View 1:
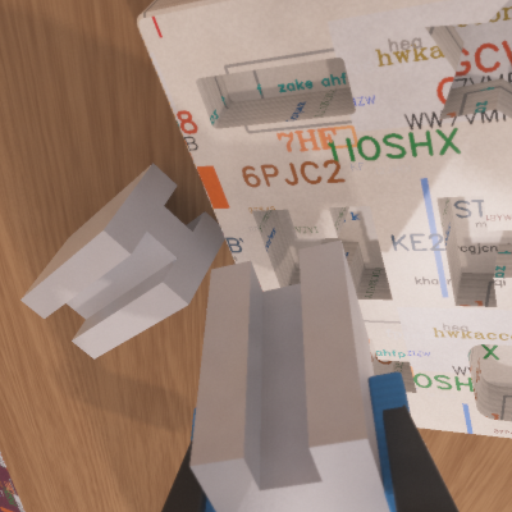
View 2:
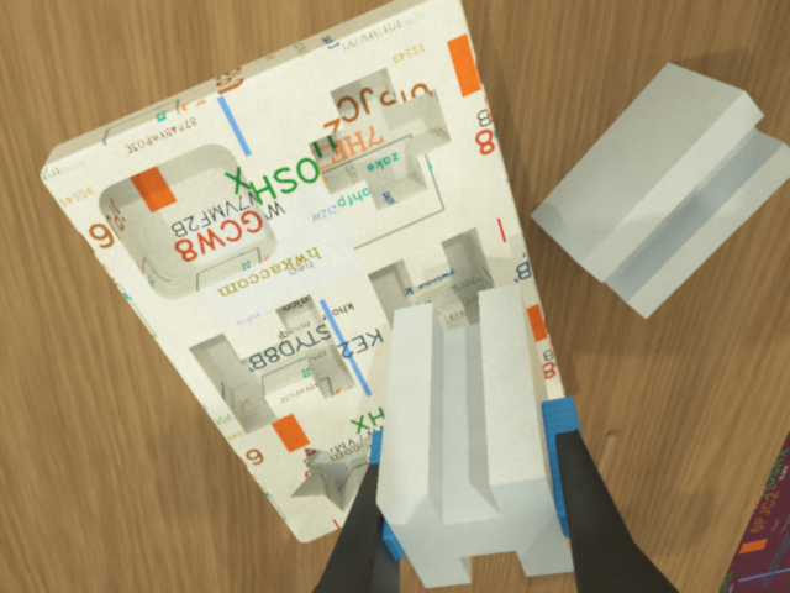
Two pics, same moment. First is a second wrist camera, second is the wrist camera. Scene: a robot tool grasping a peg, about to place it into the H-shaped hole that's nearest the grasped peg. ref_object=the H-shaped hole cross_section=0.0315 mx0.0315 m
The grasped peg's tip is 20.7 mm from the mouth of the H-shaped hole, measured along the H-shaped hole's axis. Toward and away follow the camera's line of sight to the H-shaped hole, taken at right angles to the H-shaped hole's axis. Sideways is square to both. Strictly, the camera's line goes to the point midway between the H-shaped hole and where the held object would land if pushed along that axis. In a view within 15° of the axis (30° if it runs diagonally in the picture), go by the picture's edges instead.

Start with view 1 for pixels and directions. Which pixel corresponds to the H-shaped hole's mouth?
x=322, y=255

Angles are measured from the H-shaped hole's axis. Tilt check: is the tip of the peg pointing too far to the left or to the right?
left

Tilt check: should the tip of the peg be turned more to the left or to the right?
right

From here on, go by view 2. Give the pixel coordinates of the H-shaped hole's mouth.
x=438, y=296

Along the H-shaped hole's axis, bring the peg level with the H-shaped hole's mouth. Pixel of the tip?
x=446, y=301

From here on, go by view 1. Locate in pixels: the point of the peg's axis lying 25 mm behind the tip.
x=294, y=380

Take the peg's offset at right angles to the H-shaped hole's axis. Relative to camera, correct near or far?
Far

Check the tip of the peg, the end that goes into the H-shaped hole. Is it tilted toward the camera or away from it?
Away from it

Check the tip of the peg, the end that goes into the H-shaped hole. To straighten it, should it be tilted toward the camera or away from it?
Toward the camera

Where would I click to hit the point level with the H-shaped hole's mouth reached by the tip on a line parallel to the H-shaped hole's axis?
x=315, y=248

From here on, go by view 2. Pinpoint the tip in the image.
x=471, y=342

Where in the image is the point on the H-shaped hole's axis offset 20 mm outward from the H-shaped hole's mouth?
x=462, y=335

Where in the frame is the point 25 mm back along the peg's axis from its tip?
x=474, y=417

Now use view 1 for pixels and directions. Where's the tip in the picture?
x=292, y=303

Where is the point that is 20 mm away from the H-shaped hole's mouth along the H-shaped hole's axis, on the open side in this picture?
x=301, y=309

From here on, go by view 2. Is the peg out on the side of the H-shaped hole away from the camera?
Yes
